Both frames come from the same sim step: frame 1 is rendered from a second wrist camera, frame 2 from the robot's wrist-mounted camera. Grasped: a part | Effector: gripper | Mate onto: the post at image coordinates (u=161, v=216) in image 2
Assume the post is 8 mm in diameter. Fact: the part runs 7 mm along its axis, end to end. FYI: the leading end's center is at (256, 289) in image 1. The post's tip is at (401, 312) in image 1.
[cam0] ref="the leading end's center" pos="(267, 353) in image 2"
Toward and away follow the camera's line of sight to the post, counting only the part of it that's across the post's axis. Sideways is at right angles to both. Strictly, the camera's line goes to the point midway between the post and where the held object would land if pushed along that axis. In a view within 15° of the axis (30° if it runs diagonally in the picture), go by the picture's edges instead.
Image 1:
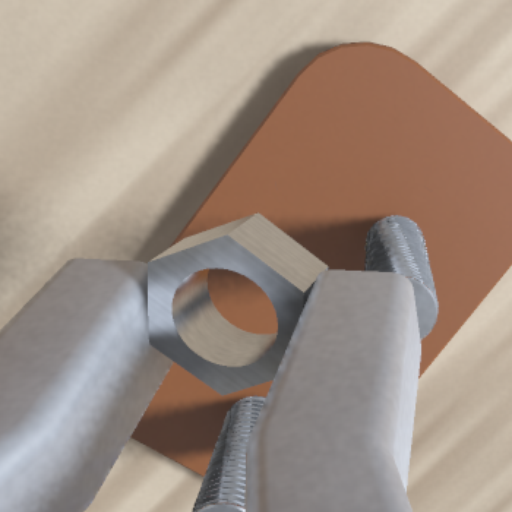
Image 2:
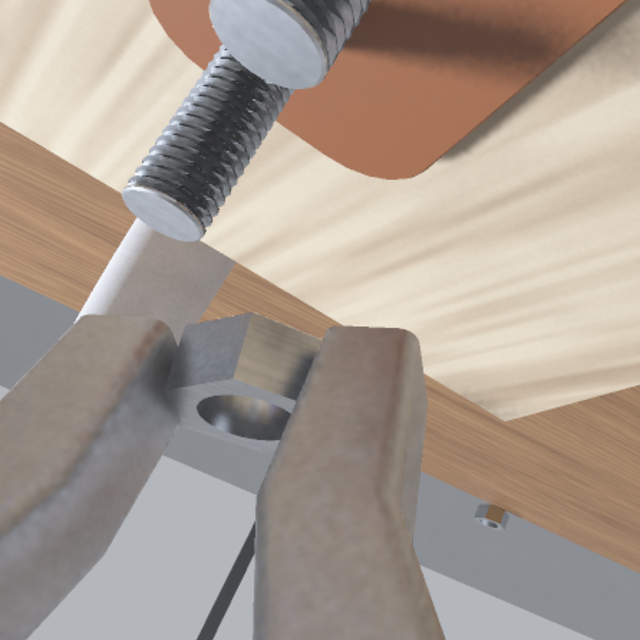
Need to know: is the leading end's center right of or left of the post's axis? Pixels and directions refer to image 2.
right
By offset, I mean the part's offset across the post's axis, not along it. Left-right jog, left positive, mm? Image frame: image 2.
13.8 mm
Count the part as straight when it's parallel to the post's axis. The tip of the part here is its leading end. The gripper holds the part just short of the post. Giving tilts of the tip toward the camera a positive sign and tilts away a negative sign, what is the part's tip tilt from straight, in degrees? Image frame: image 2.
-11°
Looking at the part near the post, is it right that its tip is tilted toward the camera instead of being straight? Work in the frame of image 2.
No
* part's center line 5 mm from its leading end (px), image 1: (233, 310)
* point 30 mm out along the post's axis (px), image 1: (411, 450)
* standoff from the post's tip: 8.0 mm
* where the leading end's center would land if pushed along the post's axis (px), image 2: (304, 283)
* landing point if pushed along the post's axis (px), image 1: (266, 264)
